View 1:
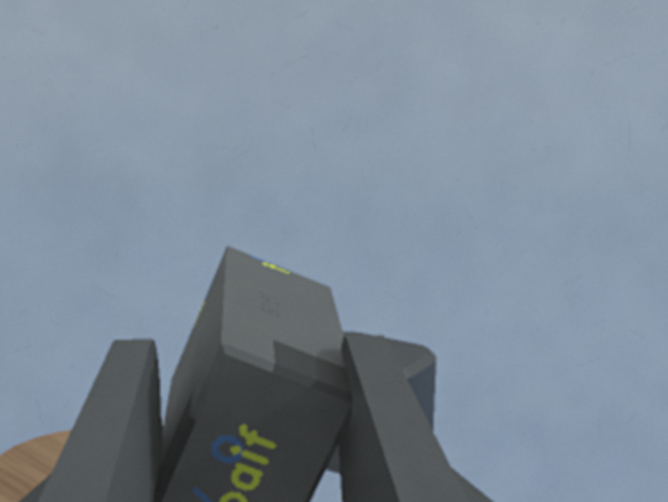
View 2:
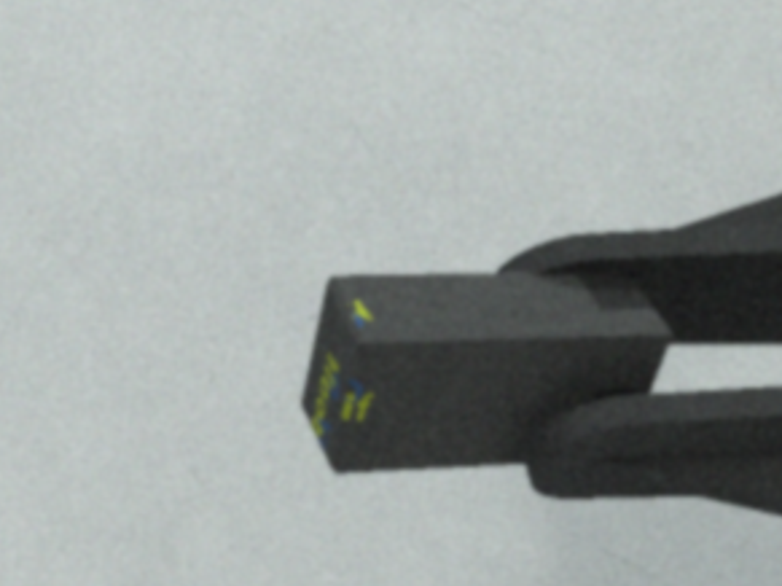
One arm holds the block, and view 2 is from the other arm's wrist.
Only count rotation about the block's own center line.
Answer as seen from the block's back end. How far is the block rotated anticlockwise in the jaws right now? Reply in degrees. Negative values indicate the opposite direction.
-23
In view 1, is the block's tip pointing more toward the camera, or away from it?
Away
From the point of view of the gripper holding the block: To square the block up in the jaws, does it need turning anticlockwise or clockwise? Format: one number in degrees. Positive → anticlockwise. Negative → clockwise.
+23
